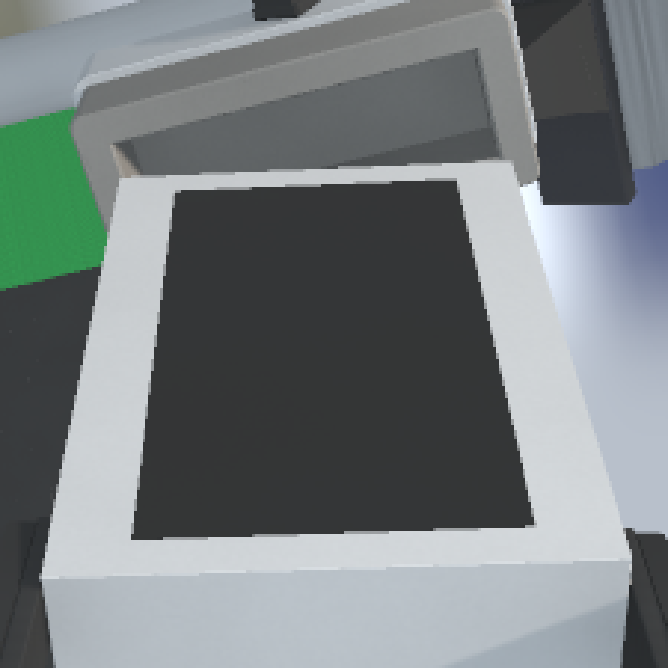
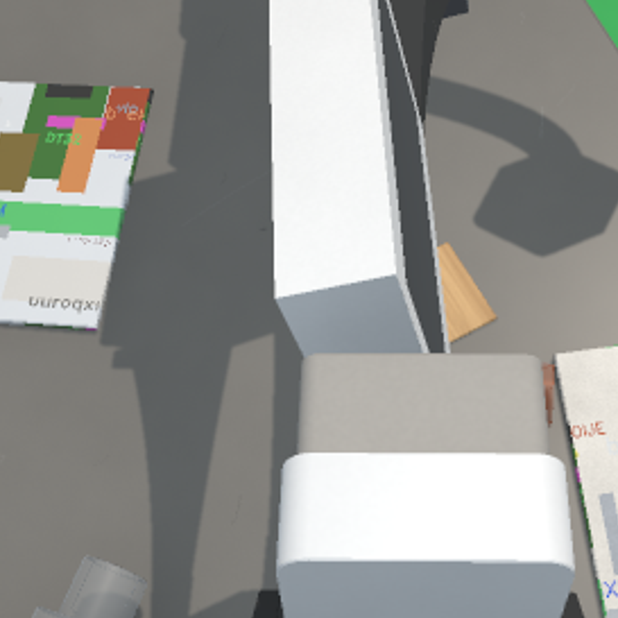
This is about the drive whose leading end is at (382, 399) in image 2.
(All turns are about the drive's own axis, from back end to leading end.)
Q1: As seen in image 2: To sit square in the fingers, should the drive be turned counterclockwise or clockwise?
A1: Counterclockwise

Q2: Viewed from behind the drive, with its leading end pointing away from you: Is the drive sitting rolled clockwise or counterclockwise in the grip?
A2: Counterclockwise

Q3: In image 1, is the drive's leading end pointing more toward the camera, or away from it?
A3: Away

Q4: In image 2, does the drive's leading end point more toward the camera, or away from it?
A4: Toward

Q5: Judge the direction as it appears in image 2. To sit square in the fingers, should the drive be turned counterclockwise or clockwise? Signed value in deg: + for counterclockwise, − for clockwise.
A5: 2.9

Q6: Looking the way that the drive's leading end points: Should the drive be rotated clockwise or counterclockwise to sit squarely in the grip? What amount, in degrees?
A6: 2.9° clockwise
